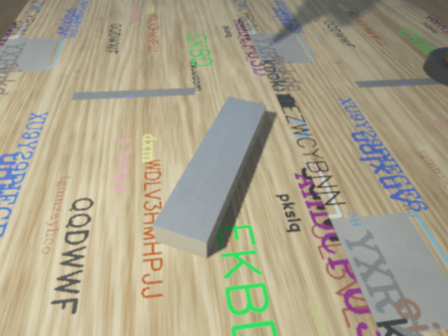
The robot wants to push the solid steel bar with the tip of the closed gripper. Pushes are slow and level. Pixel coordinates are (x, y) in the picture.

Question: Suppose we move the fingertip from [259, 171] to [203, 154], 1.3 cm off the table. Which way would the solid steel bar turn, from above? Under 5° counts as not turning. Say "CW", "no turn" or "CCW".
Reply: CCW
